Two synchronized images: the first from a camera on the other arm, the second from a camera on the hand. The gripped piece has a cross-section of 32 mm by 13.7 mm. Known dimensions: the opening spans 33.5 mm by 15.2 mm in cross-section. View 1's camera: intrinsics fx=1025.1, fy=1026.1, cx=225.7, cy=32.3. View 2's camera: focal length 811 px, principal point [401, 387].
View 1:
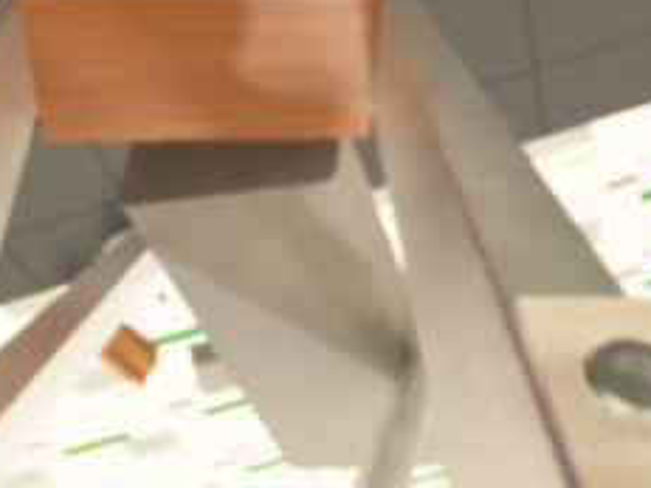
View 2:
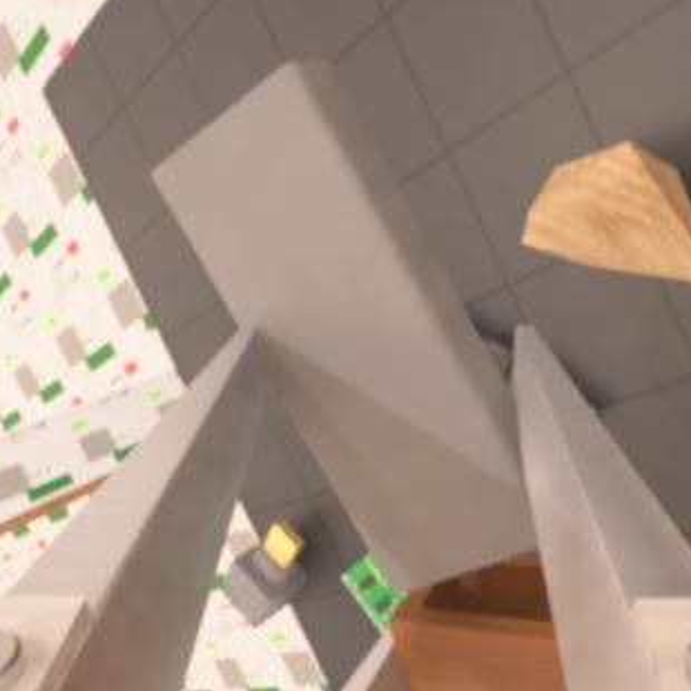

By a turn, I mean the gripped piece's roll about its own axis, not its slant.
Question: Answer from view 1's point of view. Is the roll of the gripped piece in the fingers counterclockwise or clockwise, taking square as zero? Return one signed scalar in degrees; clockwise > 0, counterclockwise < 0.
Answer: -24
